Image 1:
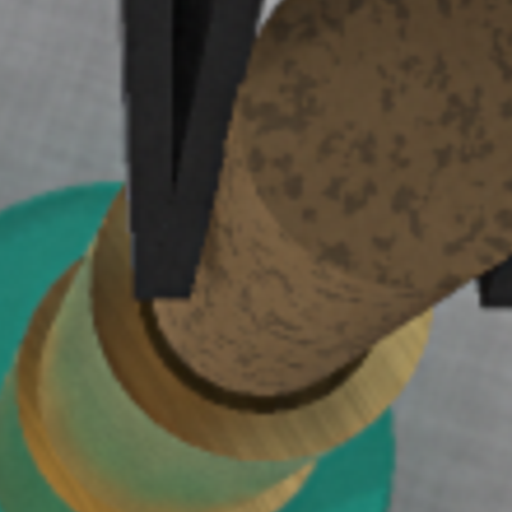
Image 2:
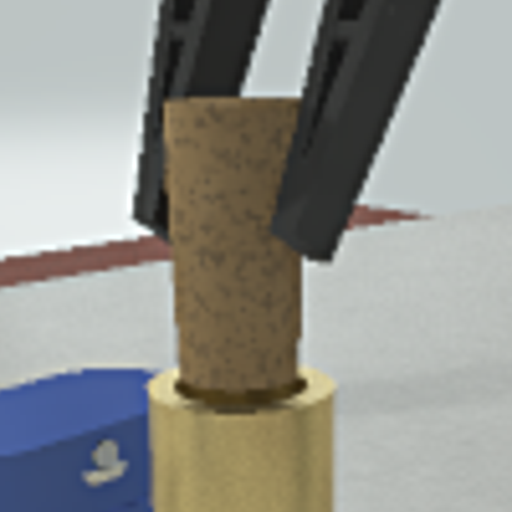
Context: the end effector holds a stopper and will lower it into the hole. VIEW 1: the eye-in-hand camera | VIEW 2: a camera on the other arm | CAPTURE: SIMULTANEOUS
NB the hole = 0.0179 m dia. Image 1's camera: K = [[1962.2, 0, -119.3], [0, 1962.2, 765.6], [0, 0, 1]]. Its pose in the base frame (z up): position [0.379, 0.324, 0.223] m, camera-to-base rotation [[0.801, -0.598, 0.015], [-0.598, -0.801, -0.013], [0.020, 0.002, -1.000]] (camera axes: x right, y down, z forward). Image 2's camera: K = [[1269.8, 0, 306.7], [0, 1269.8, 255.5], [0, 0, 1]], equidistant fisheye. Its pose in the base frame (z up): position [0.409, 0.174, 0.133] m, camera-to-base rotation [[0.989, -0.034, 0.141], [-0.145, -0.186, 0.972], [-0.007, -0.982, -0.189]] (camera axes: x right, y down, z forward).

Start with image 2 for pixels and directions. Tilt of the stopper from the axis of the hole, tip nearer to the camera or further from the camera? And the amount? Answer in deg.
0°

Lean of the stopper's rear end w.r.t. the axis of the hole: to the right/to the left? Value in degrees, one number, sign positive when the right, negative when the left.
0

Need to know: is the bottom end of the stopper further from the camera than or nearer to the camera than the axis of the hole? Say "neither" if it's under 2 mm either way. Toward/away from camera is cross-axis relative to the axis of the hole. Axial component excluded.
neither
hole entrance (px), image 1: (262, 287)
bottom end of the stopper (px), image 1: (264, 281)
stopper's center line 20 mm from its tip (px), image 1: (335, 199)
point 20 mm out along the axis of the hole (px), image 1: (333, 208)
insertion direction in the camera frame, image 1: [-0.02, 0.00, 1.00]
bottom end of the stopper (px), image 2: (239, 372)
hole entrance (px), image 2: (240, 385)
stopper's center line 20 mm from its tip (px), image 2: (236, 222)
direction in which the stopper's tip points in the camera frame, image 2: [0.01, 0.98, 0.19]
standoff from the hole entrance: 1.6 mm
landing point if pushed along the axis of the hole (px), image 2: (239, 384)
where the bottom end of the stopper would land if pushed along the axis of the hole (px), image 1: (259, 287)

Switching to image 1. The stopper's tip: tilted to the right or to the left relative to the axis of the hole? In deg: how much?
0°

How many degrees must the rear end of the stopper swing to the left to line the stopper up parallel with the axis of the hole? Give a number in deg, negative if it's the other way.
0

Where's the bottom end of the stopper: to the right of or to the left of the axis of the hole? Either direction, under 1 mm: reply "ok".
ok
